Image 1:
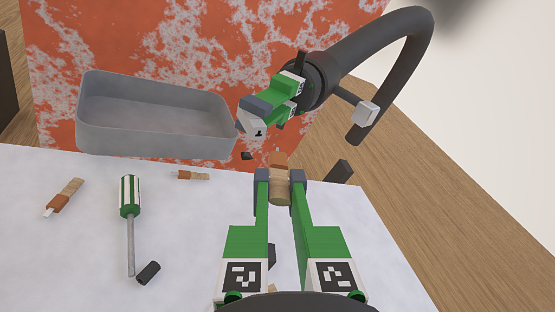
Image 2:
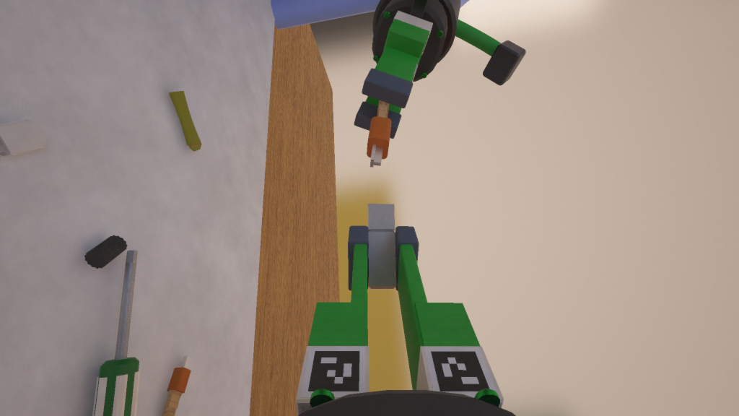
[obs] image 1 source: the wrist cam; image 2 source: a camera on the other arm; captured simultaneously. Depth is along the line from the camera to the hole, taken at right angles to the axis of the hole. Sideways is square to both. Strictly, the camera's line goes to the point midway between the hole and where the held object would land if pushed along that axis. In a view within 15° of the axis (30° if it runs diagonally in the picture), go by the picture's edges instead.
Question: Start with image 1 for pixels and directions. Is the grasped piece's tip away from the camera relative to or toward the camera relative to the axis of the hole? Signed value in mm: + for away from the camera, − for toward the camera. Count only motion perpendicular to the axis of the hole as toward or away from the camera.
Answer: 7.4
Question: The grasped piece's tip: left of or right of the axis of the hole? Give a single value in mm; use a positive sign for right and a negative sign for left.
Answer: 5.1
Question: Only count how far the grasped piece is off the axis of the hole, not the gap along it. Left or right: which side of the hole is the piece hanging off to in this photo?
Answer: right
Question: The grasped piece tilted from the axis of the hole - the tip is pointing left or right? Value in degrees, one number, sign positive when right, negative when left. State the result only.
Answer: 15
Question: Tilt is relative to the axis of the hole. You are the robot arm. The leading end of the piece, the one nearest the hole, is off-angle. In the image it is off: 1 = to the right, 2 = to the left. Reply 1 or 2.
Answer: 1
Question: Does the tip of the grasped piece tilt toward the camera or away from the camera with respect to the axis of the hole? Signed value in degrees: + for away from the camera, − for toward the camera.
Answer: 22
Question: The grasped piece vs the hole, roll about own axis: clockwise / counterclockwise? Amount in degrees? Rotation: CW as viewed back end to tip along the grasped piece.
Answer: Can't tell exactly from this view: somewhere between 16° clockwise and 16° counterclockwise. I'd look again from closer, or from another side.
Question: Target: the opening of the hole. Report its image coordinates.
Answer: (258, 133)
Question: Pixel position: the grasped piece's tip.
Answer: (277, 150)
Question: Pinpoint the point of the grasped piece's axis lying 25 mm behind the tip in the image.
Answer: (277, 166)
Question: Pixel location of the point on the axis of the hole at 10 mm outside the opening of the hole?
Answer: (263, 140)
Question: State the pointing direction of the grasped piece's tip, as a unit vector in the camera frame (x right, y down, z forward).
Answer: [-0.03, -0.51, 0.86]
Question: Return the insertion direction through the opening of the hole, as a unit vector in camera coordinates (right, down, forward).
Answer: [-0.42, -0.64, 0.65]
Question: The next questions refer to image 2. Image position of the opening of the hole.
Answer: (380, 207)
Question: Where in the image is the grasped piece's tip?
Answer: (375, 163)
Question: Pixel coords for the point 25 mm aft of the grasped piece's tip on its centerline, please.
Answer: (379, 133)
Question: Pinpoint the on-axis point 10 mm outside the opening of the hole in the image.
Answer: (380, 188)
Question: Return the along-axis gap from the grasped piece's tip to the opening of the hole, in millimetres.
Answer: 20.4
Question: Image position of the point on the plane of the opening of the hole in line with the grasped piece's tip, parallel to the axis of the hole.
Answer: (376, 202)
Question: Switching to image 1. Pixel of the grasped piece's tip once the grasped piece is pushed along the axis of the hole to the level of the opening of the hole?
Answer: (267, 135)
